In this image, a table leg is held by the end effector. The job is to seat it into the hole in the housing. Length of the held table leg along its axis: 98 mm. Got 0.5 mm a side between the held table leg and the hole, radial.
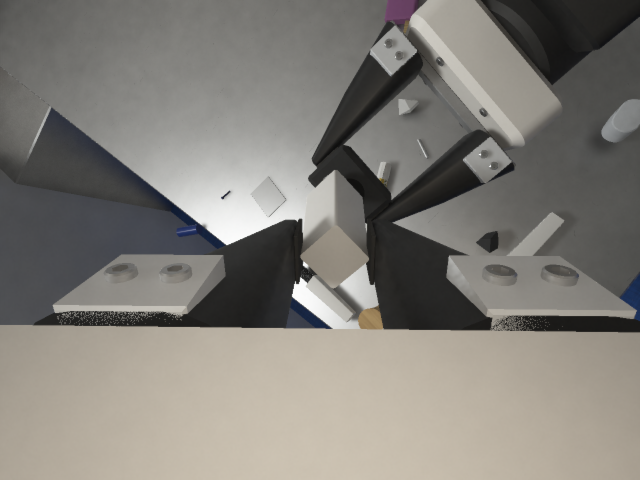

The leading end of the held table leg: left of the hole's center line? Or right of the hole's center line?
Left
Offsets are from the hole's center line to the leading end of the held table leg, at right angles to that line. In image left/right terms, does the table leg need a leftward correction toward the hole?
No
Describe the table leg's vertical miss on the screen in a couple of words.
Too far up
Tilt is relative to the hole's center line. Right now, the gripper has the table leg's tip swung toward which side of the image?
Left
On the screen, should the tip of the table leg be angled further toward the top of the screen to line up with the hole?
No
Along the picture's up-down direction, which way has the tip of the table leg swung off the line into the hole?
Upward
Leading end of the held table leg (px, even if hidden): x=334, y=187
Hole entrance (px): x=349, y=193
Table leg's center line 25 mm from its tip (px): x=334, y=198
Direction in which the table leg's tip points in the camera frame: [0.04, -0.36, 0.93]
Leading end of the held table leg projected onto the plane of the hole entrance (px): x=335, y=186
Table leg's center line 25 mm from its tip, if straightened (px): x=327, y=190
